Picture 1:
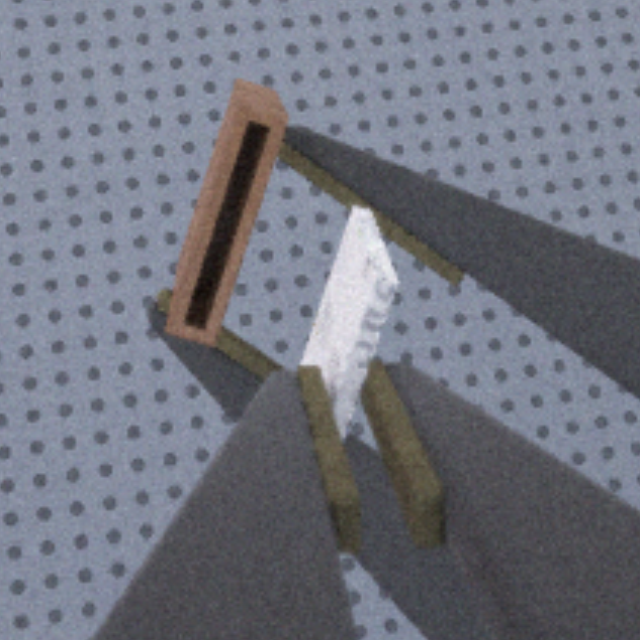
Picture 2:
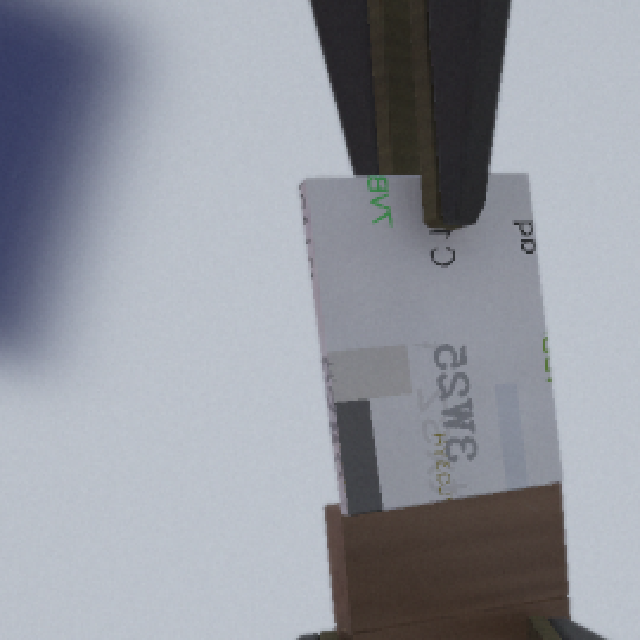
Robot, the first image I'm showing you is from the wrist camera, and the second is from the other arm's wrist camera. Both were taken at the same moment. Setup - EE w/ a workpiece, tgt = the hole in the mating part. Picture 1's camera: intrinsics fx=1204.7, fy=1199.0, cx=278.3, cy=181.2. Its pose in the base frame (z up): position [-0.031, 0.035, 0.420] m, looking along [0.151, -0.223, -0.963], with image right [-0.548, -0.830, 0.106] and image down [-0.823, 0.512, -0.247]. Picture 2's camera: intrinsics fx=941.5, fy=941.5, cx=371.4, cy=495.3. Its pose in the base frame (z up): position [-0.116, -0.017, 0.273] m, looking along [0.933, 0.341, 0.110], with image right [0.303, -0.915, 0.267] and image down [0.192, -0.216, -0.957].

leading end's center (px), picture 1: [329, 306]
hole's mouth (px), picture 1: [226, 226]
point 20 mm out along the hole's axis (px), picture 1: [226, 265]
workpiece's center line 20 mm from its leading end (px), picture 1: [337, 362]
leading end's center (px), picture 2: [456, 498]
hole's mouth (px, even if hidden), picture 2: [444, 492]
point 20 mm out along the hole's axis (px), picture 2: [431, 318]
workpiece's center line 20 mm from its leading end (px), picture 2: [432, 299]
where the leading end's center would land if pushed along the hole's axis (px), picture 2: [456, 504]
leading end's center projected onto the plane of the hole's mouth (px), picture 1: [328, 305]
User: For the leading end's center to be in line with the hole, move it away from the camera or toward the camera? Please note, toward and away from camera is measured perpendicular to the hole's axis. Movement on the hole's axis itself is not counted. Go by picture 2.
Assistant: away
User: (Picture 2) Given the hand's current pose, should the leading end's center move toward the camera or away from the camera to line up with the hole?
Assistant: away
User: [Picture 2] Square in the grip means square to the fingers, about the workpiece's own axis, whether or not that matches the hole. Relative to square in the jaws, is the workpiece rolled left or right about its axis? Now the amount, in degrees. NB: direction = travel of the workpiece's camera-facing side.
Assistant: left, 20 degrees
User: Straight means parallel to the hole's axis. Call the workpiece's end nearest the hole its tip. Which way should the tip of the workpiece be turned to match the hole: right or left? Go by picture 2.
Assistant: Left
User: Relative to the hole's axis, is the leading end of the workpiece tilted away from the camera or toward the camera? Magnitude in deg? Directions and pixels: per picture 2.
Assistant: toward, 1 degree
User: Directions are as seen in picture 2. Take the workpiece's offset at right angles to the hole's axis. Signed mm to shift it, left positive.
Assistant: 1 mm
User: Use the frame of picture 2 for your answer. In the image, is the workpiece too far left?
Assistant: No
